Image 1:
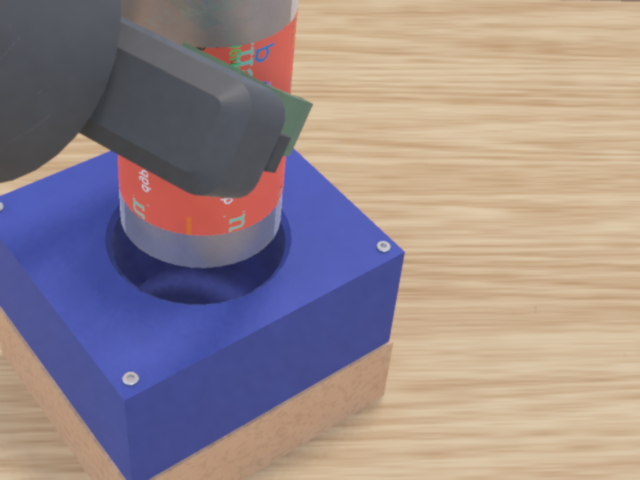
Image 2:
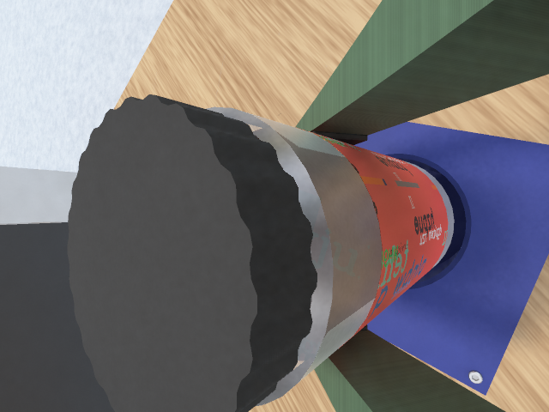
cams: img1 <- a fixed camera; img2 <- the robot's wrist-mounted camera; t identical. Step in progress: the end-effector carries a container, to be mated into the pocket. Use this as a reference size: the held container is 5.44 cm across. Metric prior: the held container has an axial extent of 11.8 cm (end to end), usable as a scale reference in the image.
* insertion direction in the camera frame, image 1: [-0.07, 0.70, 0.71]

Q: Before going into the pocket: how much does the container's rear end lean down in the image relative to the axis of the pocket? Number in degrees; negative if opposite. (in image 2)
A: 1

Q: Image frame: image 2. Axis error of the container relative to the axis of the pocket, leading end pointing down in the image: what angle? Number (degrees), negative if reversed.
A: -1
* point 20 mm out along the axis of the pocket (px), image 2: (379, 223)
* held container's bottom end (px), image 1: (201, 217)
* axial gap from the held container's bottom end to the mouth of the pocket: 9 mm
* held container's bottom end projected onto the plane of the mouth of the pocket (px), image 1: (201, 236)
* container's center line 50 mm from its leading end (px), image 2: (335, 229)
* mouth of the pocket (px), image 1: (199, 235)

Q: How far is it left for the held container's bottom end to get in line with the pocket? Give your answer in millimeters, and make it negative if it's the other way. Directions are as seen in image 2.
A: 0

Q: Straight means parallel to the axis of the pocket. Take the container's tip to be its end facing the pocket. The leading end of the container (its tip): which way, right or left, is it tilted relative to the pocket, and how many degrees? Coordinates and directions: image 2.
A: Right, 4°

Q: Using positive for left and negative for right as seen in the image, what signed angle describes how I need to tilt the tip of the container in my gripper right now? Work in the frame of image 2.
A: 4°
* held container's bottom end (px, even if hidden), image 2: (386, 220)

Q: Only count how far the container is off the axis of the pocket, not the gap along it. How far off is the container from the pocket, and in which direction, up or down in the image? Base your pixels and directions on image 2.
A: 1 mm up

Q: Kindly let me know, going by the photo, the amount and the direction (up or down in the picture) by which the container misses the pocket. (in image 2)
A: Up, 1 mm
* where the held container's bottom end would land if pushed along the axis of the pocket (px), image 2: (391, 219)
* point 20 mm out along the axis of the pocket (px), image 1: (198, 193)
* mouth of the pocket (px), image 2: (391, 221)
